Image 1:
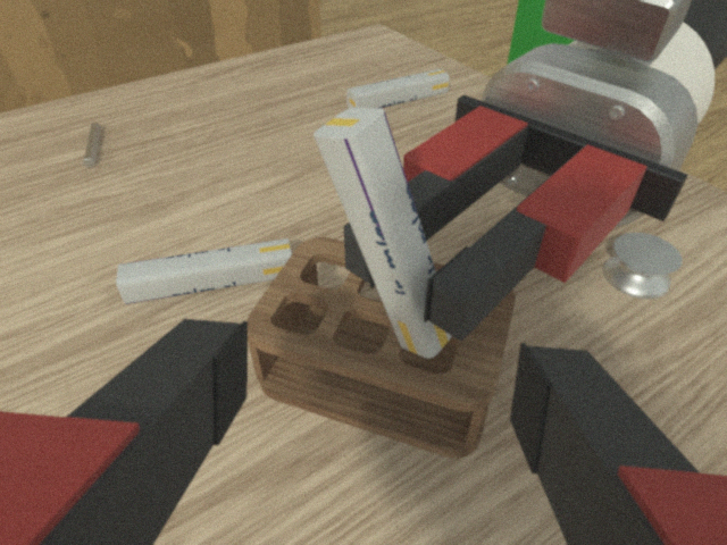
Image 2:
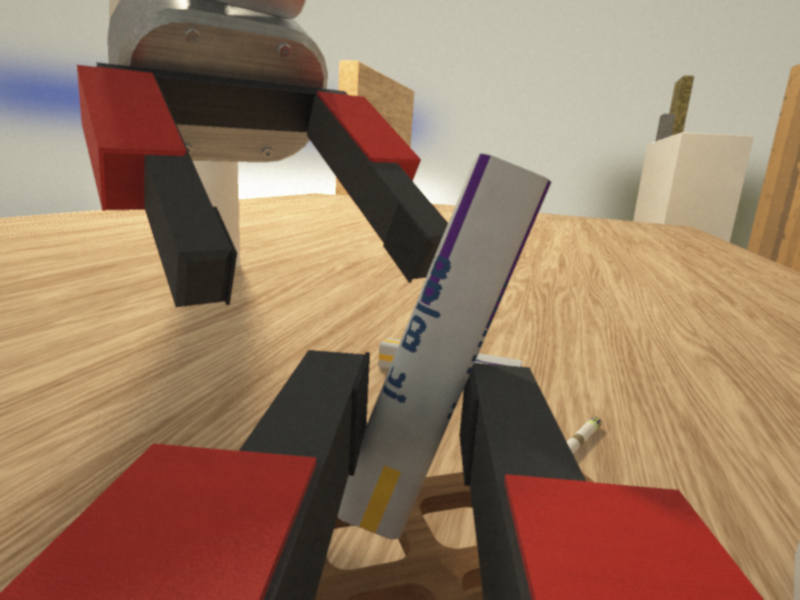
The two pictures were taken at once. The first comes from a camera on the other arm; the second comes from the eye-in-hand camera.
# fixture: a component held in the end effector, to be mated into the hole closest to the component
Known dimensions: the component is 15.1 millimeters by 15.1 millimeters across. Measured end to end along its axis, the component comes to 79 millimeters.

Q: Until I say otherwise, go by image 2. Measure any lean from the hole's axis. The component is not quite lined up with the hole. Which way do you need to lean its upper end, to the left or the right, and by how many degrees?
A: To the left, 18°
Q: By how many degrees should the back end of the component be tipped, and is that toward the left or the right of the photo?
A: 18°, toward the left.
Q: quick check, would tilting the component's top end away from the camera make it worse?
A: yes
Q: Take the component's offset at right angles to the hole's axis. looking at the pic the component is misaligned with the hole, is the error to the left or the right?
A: to the right
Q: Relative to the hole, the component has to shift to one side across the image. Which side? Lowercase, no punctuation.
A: left
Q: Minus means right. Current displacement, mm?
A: -1 mm
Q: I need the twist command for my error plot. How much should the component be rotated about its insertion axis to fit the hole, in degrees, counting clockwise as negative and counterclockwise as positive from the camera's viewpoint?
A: 22°
